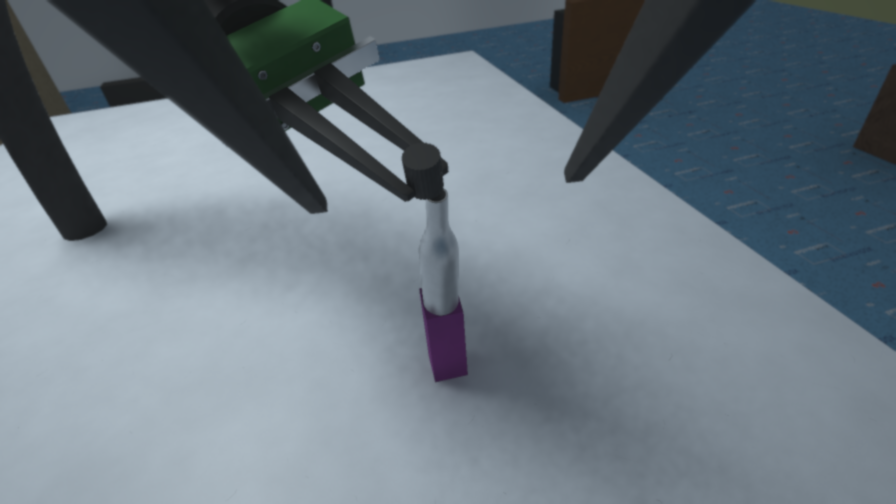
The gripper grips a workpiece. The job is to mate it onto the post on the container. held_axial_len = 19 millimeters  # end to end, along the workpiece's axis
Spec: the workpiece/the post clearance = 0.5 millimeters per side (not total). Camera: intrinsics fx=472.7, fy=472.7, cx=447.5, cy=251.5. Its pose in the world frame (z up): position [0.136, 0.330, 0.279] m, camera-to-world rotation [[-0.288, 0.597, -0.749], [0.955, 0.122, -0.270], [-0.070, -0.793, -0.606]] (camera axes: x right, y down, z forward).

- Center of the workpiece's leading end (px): (425, 186)
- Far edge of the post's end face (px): (435, 186)
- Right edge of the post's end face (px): (448, 193)
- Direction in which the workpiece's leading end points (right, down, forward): [0.07, 0.58, 0.81]
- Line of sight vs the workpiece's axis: 44°
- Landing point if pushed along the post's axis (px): (426, 201)

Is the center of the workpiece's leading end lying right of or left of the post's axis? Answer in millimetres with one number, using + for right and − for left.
-4.9

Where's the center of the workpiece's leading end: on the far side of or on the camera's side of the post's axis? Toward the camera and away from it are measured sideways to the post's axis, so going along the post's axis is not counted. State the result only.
Camera's side

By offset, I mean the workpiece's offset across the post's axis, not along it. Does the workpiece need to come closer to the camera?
No.

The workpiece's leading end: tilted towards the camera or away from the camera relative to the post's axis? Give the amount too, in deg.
2° away

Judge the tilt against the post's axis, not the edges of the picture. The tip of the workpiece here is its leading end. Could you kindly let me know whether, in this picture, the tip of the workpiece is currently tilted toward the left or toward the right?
The tip is tilted toward the right.

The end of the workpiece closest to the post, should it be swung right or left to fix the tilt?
It should be swung left.

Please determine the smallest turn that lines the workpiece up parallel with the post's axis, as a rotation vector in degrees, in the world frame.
[-2, -3, 1]

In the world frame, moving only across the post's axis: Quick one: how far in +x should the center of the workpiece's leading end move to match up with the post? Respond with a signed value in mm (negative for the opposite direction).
-5.5

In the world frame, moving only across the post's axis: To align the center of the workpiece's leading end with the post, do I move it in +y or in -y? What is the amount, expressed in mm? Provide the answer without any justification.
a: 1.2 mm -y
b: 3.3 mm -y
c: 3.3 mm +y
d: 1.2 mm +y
c

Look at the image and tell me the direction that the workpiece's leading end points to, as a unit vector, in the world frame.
[-0.29, -0.08, -0.95]

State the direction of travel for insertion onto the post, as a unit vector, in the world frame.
[-0.23, -0.13, -0.96]
